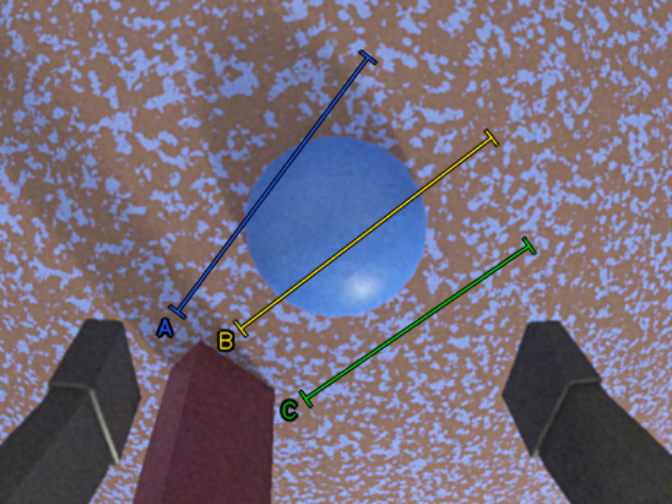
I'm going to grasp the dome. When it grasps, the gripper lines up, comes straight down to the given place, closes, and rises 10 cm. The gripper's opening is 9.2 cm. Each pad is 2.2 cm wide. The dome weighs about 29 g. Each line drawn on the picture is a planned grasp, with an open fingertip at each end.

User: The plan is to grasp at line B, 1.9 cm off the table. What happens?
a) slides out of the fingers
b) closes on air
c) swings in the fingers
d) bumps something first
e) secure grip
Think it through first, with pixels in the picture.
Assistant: Open fingertips: (240, 328) and (491, 137)
Way in: clear.
The fingers overlap it by 1.0 cm from their tips.
They meet a corner or a slope.
That's too steep for friction to hold.
Answer: a
